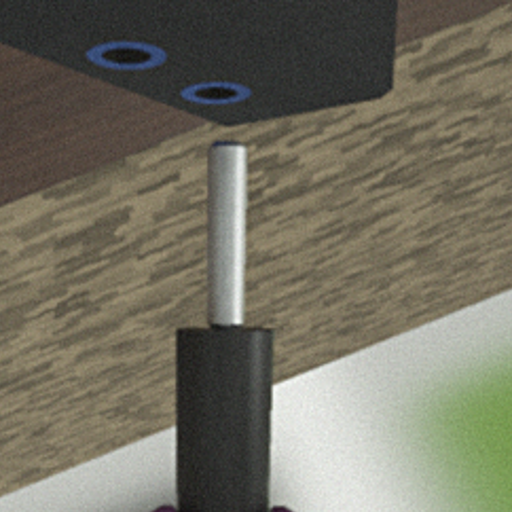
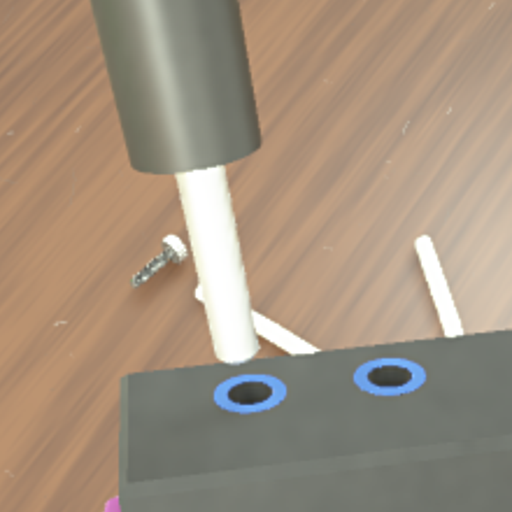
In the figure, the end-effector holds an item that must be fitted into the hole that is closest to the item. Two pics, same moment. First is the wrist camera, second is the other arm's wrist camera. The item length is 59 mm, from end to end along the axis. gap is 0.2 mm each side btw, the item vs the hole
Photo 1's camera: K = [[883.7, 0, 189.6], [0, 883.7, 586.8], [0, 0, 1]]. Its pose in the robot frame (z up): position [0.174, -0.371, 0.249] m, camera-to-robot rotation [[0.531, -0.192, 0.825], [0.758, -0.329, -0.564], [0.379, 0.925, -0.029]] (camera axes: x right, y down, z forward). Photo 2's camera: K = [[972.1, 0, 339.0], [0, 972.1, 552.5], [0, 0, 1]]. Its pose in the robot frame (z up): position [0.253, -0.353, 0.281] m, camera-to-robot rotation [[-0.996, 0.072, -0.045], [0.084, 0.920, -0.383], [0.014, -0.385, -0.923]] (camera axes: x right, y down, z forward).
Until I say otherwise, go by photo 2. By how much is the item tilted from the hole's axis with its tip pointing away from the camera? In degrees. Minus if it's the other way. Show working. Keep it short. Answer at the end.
If it were straight, the item would be seen about 62° from end-on
It's seen about 65° from end-on
Its rear end leans 65 - 62 = 3° farther from the camera, so its tip points closer to the camera
=> -3
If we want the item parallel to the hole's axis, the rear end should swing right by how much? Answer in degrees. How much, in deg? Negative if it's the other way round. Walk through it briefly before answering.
Tip at (238, 356)
20 mm back along its center line: (190, 125)
If it were straight, that would be at (211, 127)
The difference has a component of 20.3 px left
At about 12.87 px/mm, that's 20.3 / 12.87 = 1.6 mm
Its rear end leans asin(1.6 / 20) = 5° that way, so its tip points right
=> 5
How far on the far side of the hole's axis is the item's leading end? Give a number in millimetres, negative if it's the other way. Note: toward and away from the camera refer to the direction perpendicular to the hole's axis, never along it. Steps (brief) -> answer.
Photo 2: tip at (238, 356), hole at (250, 393)
Photo 1: tip at (227, 142), hole at (216, 93)
Let g be the gap along the axis, d the offset away from photo 2's camera, and s the offset to the right in photo 2
s ≈ -0.7 mm
In photo 2 it looks 3.3 mm out along the axis: 0.86 g + 0.51 d = 3.3
In photo 1 it looks 1.2 mm across the axis (right is positive): -0.83 d - 0.55 s = 1.2
Solving: g = 4.4 mm, d = -1.0 mm
=> -1.0
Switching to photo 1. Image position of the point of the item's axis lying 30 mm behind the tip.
(223, 441)
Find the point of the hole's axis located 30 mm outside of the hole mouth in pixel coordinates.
(213, 402)
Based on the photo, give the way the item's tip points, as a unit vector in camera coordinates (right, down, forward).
[0.00, -0.94, -0.33]
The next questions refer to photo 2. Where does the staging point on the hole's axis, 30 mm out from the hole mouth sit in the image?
(210, 44)
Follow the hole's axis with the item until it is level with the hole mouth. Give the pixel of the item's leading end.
(243, 399)
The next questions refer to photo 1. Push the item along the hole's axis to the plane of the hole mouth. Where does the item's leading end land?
(227, 93)
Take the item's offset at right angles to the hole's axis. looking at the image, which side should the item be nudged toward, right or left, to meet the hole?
left
